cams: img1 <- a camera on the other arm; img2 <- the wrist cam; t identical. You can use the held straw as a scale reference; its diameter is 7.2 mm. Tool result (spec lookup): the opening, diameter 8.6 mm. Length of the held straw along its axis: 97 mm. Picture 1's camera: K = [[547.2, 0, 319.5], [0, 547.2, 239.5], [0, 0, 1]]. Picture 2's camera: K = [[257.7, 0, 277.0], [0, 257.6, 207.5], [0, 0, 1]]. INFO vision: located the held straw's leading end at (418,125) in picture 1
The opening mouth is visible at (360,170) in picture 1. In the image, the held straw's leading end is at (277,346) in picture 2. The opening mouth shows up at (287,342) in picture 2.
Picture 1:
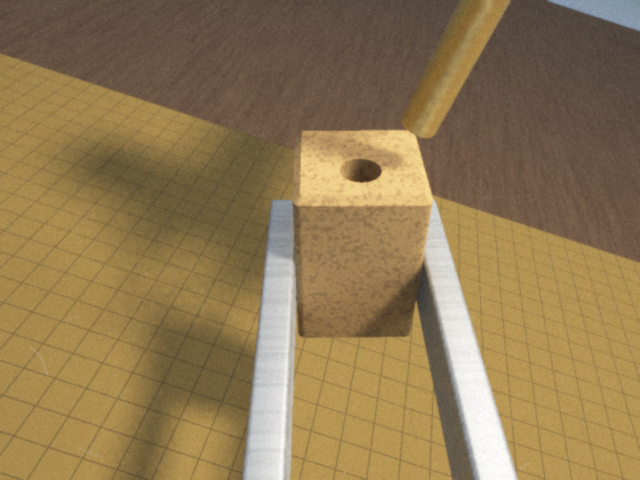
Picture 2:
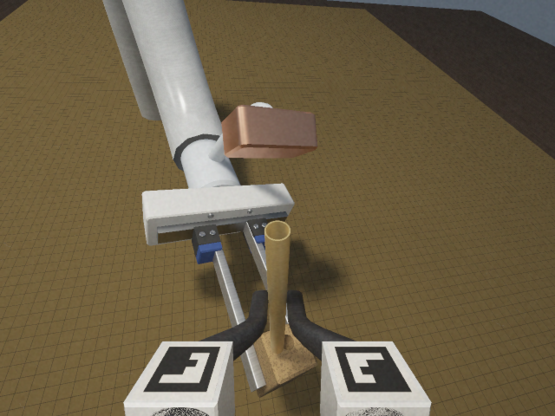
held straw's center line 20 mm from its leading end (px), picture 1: (468,31)
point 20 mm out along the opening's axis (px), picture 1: (366,76)
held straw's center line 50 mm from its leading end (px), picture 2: (277,306)
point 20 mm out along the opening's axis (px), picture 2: (300,330)
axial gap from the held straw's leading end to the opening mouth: 9 mm
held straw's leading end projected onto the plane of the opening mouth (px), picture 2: (272,351)
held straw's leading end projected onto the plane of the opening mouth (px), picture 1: (412,166)
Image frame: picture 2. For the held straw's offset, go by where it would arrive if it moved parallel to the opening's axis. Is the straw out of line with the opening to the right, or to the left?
left
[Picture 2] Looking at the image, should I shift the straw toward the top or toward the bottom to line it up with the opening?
Shift it toward the top of the image.
